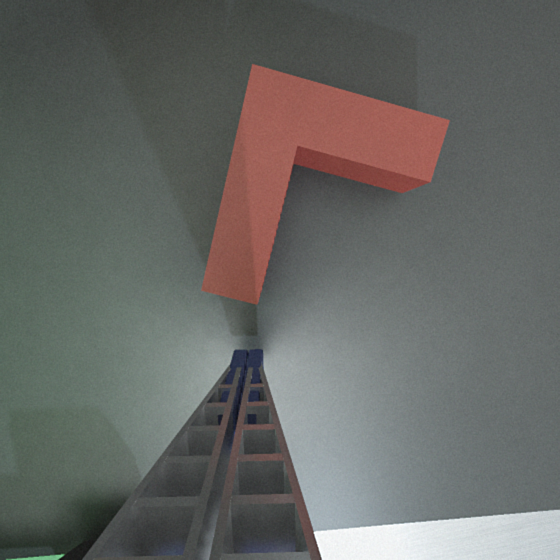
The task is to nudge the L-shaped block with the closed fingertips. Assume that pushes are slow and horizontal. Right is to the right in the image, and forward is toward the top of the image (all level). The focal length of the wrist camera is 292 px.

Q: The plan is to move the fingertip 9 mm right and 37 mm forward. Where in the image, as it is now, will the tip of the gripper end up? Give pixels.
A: [270, 277]

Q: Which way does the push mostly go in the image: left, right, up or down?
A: up

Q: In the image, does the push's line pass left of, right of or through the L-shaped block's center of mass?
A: Through it

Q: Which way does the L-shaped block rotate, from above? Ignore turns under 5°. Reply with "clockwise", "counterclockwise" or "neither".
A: neither
